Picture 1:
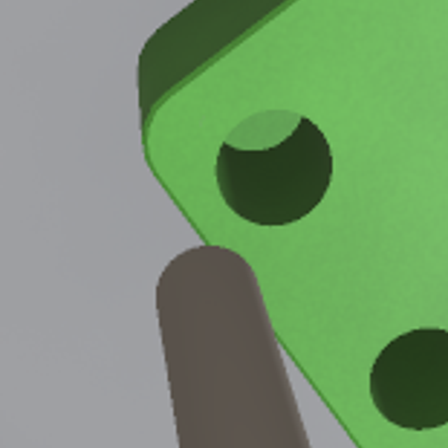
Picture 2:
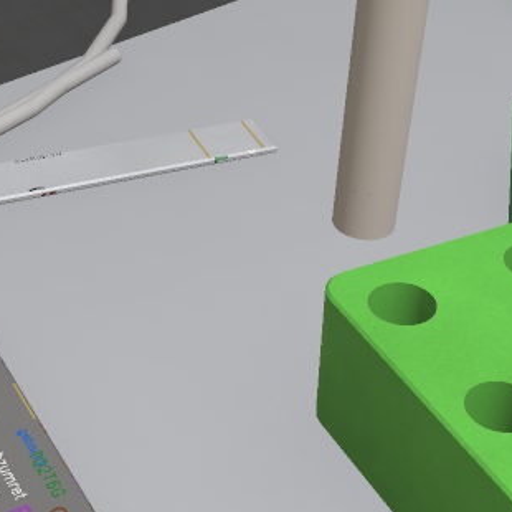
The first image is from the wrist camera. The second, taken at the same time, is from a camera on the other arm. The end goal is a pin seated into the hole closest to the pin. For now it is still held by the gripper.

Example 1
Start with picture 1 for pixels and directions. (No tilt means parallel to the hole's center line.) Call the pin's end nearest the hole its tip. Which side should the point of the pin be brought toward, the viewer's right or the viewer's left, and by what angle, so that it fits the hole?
The viewer's right, 2°

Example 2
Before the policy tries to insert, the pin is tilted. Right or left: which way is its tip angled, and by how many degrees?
Left, 2 degrees

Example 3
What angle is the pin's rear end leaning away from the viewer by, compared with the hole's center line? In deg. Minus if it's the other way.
-1

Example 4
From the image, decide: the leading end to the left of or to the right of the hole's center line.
Left

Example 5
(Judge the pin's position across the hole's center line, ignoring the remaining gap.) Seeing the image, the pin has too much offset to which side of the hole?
The left

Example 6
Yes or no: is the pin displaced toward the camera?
No
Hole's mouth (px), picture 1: (274, 168)
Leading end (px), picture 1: (207, 296)
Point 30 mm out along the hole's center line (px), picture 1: (297, 250)
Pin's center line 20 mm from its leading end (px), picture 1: (222, 361)
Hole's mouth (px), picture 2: (402, 303)
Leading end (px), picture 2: (363, 222)
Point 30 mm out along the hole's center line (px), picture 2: (419, 174)
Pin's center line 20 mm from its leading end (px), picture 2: (376, 124)
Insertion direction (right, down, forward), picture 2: [-0.09, 0.74, 0.66]
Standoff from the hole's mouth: 23 mm
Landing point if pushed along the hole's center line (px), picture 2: (353, 320)
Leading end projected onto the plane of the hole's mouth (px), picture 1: (198, 230)
